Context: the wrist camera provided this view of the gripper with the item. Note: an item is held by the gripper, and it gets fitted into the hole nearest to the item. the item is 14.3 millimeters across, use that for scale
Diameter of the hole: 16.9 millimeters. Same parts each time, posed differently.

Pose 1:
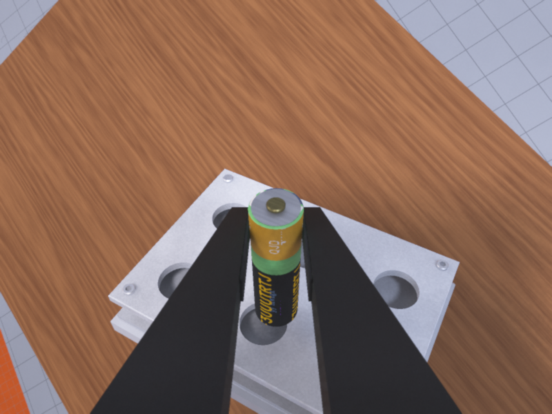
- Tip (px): [276, 307]
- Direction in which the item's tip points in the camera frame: [0.00, 0.67, 0.74]
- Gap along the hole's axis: 10.7 mm

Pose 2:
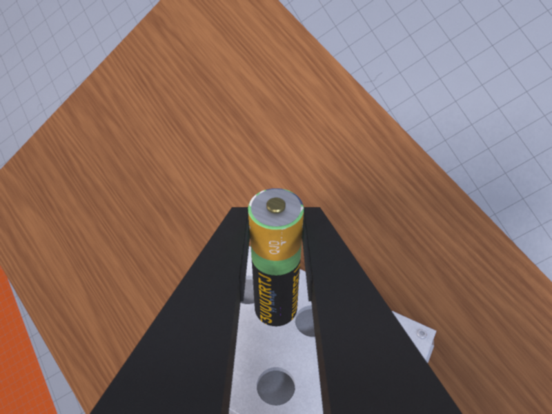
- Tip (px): [276, 307]
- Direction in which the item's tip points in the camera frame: [0.00, 0.67, 0.74]
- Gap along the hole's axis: 65.6 mm

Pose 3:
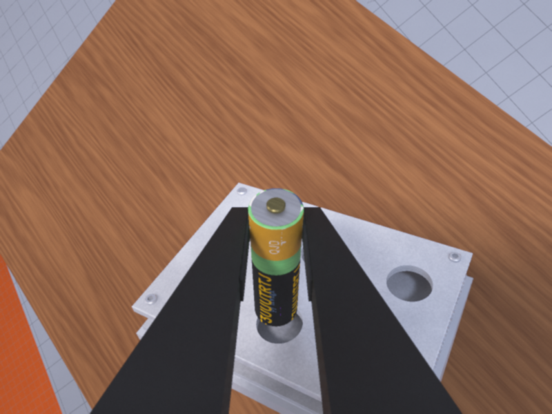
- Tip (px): [276, 307]
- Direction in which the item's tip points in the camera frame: [0.00, 0.67, 0.74]
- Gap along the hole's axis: 14.5 mm
